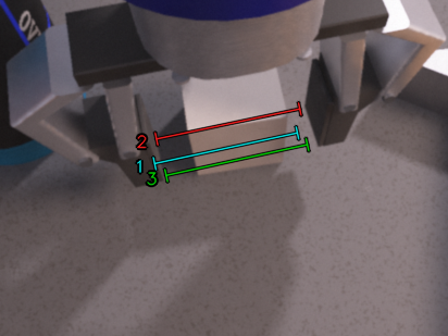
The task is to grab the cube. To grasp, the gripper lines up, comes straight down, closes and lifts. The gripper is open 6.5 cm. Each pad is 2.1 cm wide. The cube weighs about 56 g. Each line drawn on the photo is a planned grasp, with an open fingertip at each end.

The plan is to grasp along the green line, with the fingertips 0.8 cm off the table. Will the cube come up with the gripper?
Yes.
